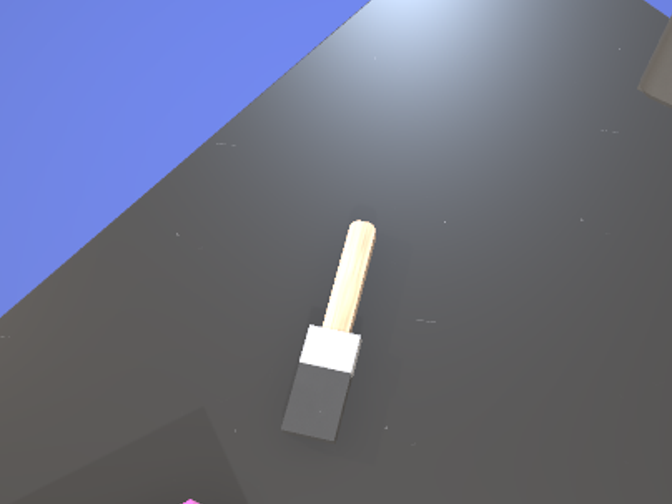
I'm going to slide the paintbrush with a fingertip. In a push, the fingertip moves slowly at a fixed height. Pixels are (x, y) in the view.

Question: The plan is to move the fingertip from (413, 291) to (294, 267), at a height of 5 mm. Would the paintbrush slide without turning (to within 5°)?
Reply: No
